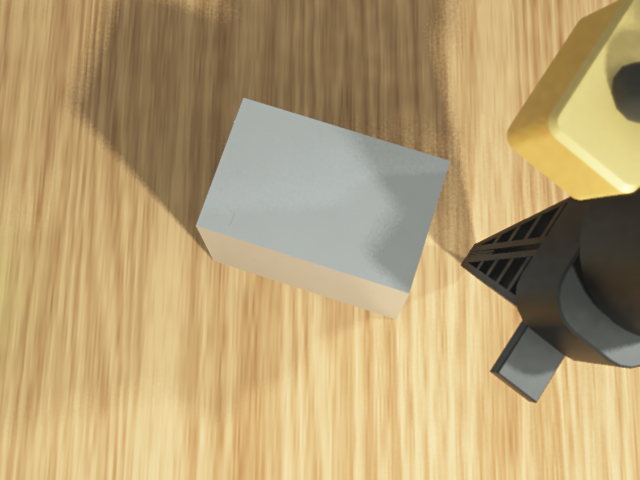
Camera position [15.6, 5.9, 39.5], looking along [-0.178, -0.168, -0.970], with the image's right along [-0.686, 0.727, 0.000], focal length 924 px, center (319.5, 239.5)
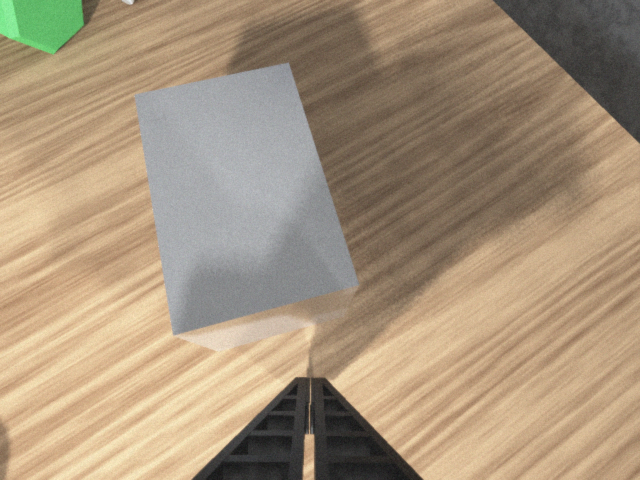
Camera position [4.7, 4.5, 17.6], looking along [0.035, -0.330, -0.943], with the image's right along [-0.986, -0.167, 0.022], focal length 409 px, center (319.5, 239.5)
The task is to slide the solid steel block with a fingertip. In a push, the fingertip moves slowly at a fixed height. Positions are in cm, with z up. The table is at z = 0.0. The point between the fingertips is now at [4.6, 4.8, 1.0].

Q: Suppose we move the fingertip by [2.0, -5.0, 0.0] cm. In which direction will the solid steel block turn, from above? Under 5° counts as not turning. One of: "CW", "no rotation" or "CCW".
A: CCW

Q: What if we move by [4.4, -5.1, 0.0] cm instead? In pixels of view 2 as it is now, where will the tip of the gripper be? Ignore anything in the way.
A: [230, 246]

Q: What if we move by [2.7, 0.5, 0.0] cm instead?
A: [236, 392]

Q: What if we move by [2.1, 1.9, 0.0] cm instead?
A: [244, 433]
